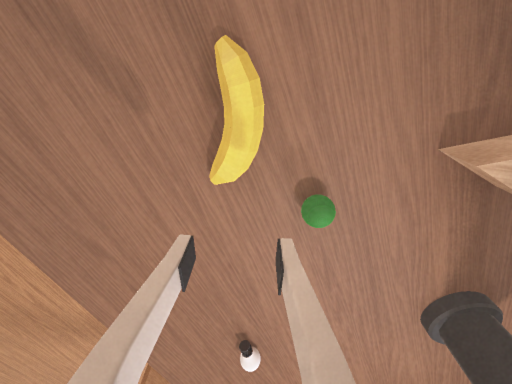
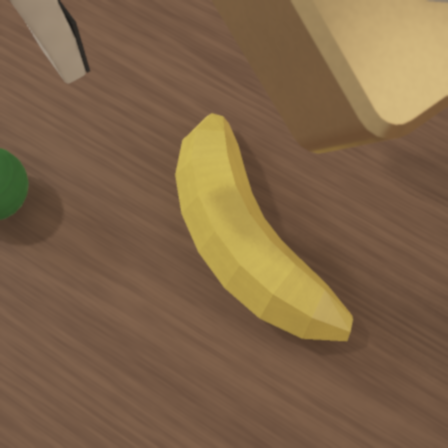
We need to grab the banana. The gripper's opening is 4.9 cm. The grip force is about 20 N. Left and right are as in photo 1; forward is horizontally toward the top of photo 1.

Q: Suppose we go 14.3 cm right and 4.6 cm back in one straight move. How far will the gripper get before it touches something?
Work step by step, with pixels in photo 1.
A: Path of the gripper's tip: (235, 248) to (445, 300)
Height above the table: 9.6 cm to 9.6 cm
Nothing is in the way.
Answer: All the way
